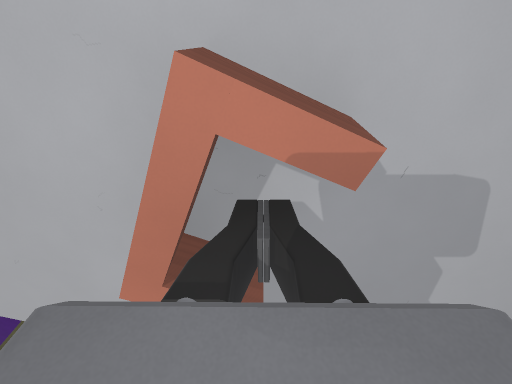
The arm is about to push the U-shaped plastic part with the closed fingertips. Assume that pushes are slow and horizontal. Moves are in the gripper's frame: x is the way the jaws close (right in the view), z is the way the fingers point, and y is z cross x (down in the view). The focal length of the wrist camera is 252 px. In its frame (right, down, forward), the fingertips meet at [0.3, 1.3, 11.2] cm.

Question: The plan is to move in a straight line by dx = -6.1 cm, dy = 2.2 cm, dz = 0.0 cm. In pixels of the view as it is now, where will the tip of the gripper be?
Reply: [141, 256]

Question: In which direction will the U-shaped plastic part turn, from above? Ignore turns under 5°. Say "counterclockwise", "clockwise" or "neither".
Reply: clockwise

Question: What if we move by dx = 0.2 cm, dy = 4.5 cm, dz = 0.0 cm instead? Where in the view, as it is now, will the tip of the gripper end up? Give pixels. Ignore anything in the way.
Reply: [268, 287]

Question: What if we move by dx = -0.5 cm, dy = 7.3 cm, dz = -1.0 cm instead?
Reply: [255, 335]
